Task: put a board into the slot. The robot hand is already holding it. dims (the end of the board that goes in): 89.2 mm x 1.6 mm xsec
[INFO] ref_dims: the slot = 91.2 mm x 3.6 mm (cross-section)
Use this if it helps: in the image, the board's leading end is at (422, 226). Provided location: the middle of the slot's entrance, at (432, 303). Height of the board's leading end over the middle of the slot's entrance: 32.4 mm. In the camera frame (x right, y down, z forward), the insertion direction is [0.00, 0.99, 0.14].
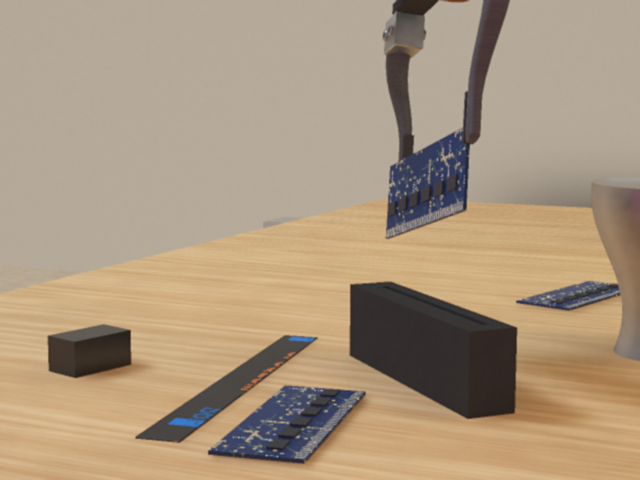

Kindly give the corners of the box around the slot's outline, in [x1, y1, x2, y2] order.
[382, 286, 490, 324]
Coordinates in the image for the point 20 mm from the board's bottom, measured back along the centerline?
(425, 180)
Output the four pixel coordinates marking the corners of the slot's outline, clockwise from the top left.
(382, 286), (389, 286), (490, 323), (482, 324)
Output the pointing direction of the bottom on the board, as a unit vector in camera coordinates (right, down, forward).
[-0.07, 0.99, -0.15]
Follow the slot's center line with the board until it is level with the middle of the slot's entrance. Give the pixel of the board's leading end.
(421, 300)
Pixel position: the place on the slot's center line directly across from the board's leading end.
(433, 228)
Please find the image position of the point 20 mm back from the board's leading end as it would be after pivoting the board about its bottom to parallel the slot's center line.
(423, 179)
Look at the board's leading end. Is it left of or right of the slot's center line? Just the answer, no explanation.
Left
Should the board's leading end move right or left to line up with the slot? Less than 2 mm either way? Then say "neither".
Right
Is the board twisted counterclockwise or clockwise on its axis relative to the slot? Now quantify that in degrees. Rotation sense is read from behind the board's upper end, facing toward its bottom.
6° clockwise
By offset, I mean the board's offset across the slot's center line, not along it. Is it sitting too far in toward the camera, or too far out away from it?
Too far out away from it
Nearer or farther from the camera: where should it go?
nearer
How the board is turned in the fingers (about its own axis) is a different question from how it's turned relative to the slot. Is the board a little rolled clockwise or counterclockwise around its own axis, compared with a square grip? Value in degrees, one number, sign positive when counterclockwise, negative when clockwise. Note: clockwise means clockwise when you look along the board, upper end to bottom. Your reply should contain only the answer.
3
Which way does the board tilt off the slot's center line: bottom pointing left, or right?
Left
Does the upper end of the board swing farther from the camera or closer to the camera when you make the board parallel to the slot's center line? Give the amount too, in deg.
17° closer
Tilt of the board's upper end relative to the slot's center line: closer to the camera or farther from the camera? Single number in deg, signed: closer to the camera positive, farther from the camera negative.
-17
